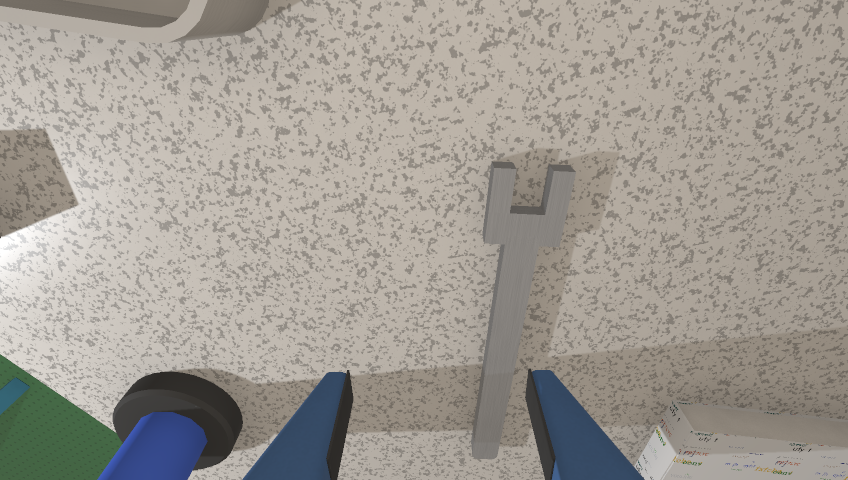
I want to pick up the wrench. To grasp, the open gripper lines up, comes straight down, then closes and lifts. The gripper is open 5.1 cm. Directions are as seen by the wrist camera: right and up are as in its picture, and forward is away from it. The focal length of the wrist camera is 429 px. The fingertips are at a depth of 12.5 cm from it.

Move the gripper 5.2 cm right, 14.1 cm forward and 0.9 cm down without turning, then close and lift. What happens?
The fingers miss it, and close on air.

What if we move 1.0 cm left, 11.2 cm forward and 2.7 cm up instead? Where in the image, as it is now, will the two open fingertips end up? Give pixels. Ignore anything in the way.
(367, 266) and (459, 265)

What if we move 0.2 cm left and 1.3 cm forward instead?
(352, 371) and (511, 369)
